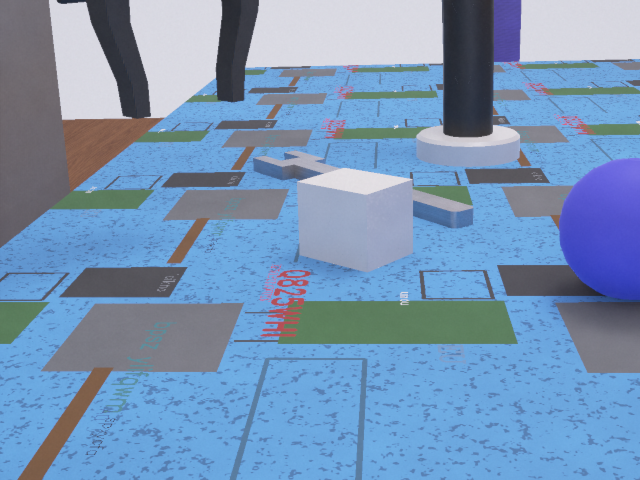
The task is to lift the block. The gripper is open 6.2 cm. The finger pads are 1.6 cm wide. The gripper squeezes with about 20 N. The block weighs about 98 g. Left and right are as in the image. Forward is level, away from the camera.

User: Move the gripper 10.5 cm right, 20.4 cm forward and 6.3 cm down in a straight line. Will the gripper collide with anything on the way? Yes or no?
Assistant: No
